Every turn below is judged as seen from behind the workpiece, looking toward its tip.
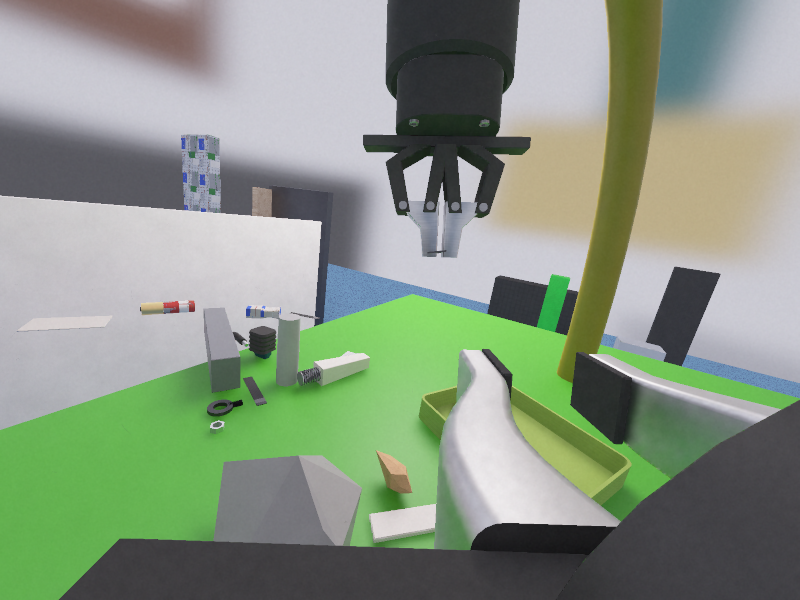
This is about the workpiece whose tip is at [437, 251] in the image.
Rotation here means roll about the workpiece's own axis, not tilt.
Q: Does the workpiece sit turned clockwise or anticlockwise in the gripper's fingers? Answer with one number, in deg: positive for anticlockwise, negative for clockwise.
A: -7.5
